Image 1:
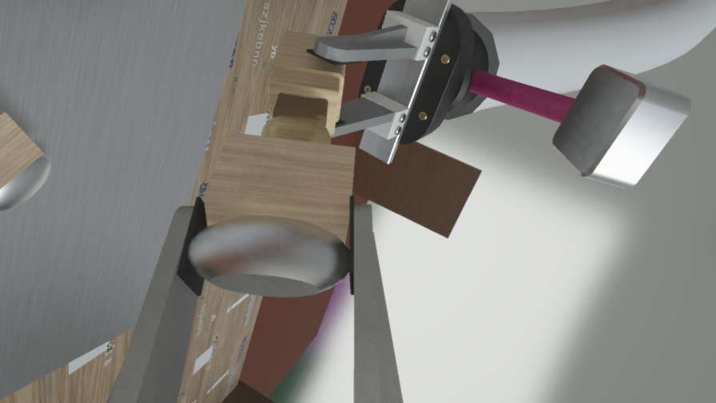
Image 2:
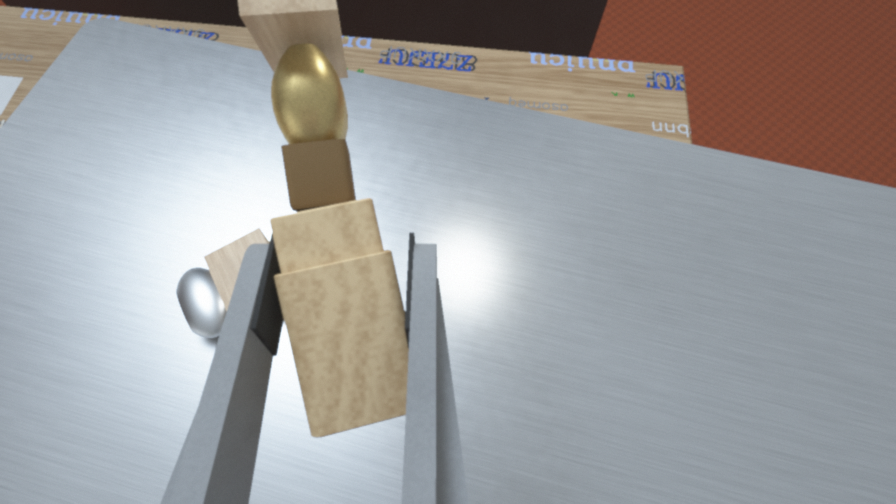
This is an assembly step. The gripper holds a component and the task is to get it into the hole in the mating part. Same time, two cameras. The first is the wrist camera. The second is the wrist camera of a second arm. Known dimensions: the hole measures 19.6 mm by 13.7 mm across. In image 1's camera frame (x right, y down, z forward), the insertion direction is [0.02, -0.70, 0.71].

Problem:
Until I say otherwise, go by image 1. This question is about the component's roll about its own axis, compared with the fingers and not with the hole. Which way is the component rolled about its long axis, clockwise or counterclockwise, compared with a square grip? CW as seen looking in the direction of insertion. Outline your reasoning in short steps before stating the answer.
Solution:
Across its tip, its midline runs from (279, 108) to (325, 114)
Square in the fingers, that would run from (279, 111) to (325, 111)
So it's rolled about 9° clockwise
Answer: clockwise

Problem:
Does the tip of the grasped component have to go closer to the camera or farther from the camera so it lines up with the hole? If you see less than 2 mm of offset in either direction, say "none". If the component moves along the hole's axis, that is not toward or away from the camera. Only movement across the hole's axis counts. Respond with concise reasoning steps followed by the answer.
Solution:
Image 1: tip at (302, 111), hole at (302, 110)
Image 2: tip at (326, 208), hole at (326, 211)
Let g be the gap along the axis, d the offset away from image 1's camera, and s the offset to the right in image 1
s ≈ 0.0 mm
In image 1 it looks 0.3 mm out along the axis: 0.55 g + 0.84 d = 0.3
In image 2 it looks 0.7 mm out along the axis: 1.0 g - 0.02 d + 0.08 s = 0.7
Solving: g = 0.7 mm, d = -0.1 mm
Answer: none

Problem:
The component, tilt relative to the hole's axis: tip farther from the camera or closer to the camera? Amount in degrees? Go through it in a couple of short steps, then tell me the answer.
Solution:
If it were straight, the component would be seen about 33° from end-on
It's seen about 29° from end-on
Its back end leans 33 - 29 = 4° closer to the camera, so its tip points farther from the camera
Answer: farther, 4 deg
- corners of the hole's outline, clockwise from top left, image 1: (278, 91), (328, 98), (325, 128), (277, 121)
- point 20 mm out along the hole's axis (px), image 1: (296, 140)
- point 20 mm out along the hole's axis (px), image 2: (307, 125)
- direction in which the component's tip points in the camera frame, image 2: [0.13, 0.99, 0.04]
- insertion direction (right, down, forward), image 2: [0.21, 0.98, 0.04]
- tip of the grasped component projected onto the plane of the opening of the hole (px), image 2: (327, 211)
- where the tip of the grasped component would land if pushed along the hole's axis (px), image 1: (302, 110)
